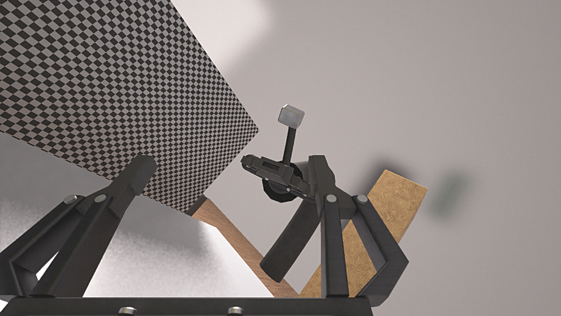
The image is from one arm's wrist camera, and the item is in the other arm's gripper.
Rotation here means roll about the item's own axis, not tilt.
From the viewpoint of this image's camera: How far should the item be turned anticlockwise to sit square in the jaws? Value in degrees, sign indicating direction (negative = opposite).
-6.1

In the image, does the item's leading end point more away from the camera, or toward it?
Toward

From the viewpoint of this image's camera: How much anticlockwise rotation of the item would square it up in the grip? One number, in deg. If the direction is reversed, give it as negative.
-6.1

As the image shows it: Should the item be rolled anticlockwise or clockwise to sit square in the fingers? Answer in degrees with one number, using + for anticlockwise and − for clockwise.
-6.1

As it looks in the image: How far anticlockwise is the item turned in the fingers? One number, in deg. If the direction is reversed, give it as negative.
+6.1
